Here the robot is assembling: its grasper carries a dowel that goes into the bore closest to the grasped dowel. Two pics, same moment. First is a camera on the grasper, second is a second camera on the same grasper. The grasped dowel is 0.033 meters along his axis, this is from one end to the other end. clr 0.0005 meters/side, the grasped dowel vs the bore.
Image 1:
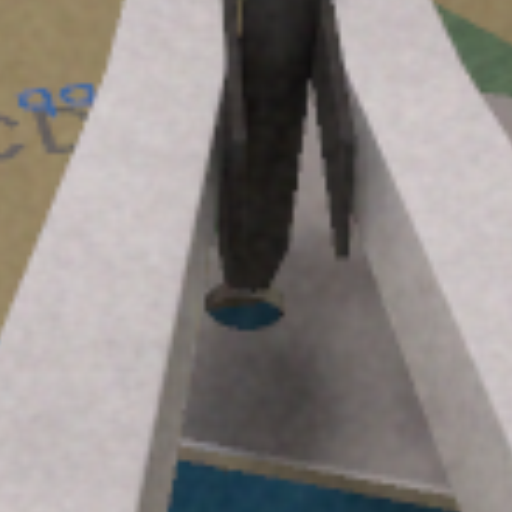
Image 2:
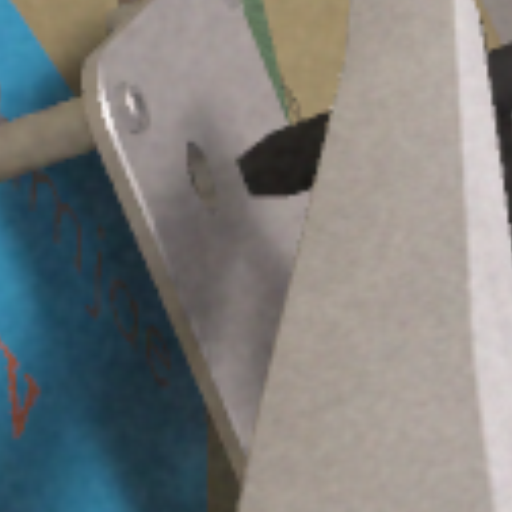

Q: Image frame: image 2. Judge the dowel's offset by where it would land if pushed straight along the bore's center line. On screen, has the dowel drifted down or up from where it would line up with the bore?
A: Down
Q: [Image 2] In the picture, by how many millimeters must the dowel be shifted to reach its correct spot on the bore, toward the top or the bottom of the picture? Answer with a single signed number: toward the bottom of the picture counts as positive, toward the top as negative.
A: -1.5 mm
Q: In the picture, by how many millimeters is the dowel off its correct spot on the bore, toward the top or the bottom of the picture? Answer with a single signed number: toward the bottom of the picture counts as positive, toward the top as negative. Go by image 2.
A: +1.5 mm
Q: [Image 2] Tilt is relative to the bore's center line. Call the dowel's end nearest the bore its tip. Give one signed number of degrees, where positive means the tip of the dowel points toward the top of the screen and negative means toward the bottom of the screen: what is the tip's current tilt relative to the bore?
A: -1.9
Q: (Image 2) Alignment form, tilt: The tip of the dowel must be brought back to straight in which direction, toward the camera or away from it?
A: The tip must be brought back 15.8° away from the camera.
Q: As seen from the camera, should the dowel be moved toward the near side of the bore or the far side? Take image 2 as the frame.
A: far
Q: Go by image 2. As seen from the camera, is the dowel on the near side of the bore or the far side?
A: near
